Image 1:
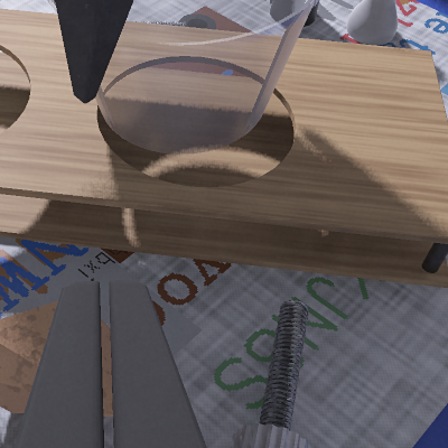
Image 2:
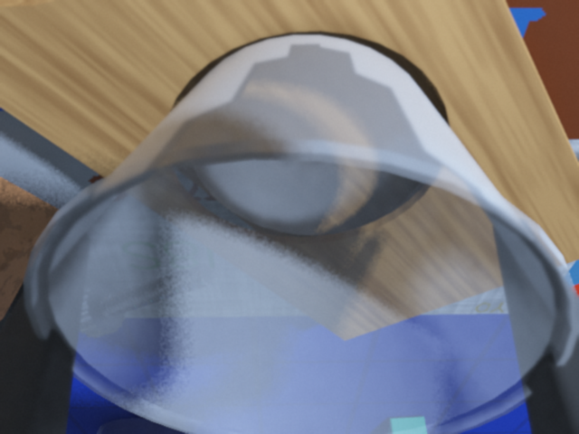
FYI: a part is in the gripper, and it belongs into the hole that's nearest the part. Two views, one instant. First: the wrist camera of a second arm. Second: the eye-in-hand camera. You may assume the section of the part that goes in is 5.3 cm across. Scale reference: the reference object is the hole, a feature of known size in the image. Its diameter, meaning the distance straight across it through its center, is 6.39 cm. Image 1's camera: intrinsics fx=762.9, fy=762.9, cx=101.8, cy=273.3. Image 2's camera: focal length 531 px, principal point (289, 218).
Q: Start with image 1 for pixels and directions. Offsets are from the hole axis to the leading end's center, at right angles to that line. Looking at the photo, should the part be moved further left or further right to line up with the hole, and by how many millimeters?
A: Further right, 5.3 mm

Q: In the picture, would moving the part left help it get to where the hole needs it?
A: No

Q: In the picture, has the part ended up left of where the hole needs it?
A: Yes

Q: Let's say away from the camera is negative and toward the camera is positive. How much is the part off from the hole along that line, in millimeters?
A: -3.5 mm

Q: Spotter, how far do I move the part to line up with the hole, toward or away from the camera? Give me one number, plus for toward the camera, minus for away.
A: +3.5 mm

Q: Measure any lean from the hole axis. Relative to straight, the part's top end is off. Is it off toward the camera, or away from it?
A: toward

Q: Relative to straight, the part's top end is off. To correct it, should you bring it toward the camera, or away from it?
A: away

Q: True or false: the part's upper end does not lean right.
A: true

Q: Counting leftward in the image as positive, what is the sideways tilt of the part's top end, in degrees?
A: 5.7°
